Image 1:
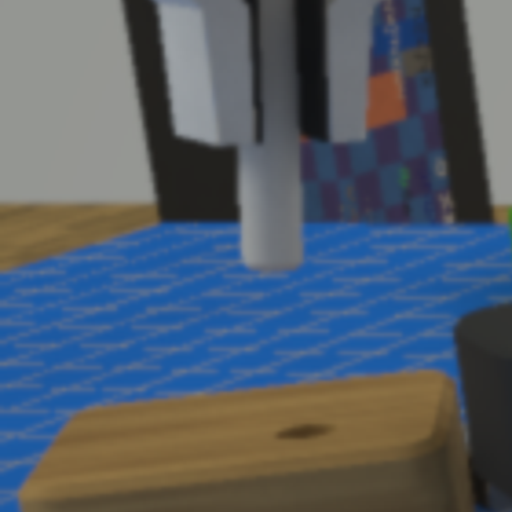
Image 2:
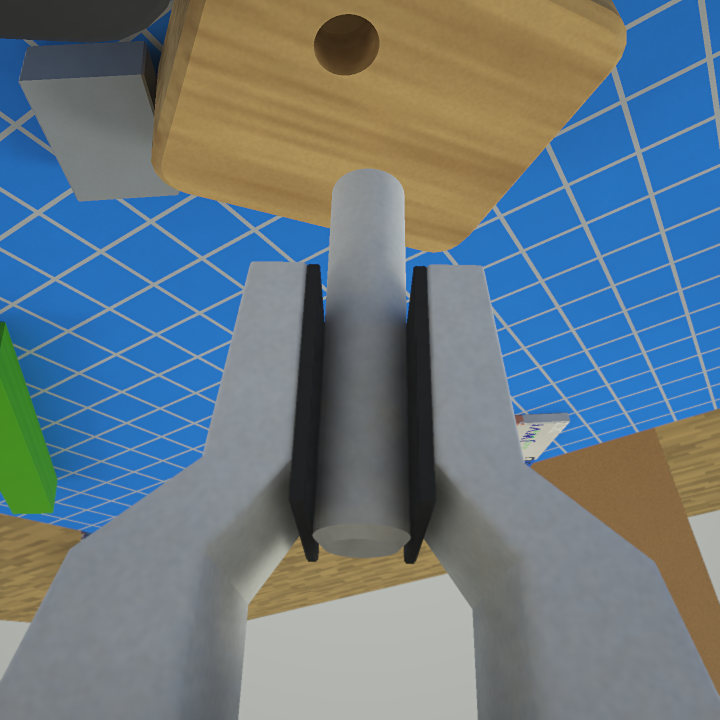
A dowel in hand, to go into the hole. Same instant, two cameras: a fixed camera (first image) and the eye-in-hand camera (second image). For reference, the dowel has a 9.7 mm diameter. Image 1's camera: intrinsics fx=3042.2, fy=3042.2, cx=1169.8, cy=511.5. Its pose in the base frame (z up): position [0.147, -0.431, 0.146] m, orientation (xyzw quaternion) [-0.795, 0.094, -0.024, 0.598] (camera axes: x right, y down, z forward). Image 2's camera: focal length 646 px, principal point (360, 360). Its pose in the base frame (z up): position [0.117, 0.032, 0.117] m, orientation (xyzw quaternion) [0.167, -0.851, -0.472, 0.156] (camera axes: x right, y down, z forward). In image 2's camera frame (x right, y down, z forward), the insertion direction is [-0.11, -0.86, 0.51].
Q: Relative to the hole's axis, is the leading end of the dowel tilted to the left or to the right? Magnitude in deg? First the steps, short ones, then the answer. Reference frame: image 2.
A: Leading end at (368, 189)
30 mm back along its center line: (364, 385)
If it were straight, that would be at (398, 383)
The difference has a component of 34.2 px to the left
At about 8.91 px/mm, that's 34.2 / 8.91 = 3.8 mm
Its back end leans asin(3.8 / 30) = 7° that way, so its leading end points to the right
=> 7° right
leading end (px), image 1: (273, 269)
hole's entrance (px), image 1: (306, 431)
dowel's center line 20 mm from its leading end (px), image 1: (269, 148)
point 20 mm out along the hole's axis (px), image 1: (287, 315)
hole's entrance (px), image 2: (346, 46)
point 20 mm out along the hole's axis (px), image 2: (360, 134)
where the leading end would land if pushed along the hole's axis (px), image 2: (348, 62)
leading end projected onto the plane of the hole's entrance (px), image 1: (298, 428)

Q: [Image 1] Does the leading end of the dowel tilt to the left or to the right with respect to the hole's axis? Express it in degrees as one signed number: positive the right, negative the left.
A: -7
